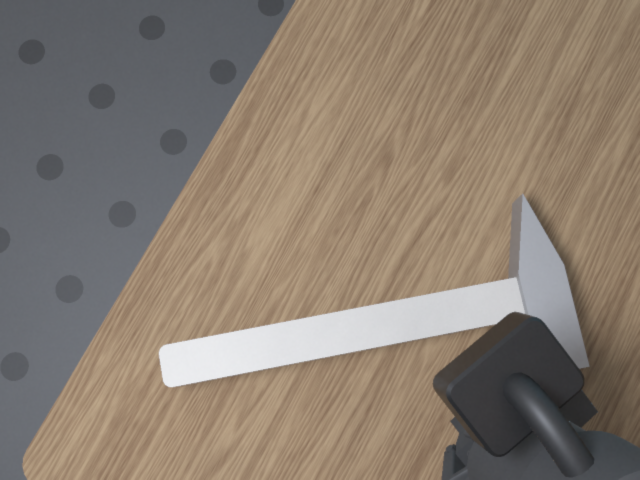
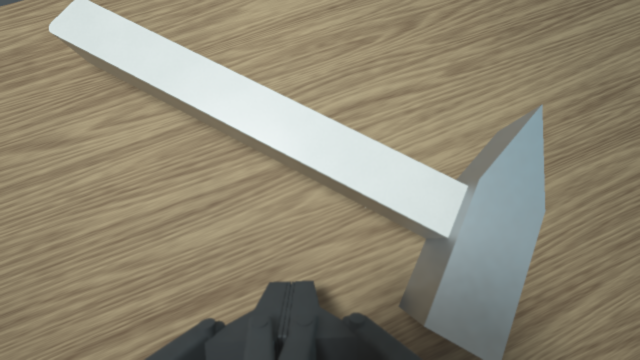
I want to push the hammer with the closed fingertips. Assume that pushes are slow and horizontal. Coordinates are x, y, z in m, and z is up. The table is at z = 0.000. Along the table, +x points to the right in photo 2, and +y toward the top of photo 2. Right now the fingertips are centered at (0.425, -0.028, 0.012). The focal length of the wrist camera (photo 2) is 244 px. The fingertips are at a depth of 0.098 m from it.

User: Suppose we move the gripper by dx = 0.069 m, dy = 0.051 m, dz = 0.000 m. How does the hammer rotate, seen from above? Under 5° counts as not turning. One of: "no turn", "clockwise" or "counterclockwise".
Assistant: clockwise

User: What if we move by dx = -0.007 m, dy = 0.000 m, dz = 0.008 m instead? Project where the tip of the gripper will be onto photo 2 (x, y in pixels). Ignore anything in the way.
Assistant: (270, 308)

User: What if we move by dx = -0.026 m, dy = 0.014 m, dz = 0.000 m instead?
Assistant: (229, 266)
